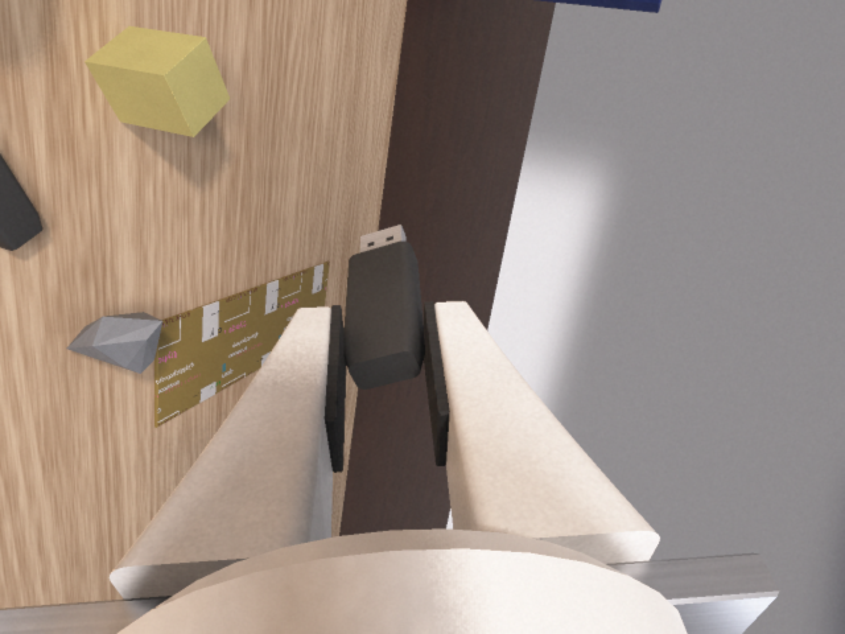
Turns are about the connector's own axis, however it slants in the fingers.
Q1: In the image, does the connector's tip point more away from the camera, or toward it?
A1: Away
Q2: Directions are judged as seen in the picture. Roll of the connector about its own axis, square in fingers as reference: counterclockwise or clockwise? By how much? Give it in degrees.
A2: 17.5° counterclockwise
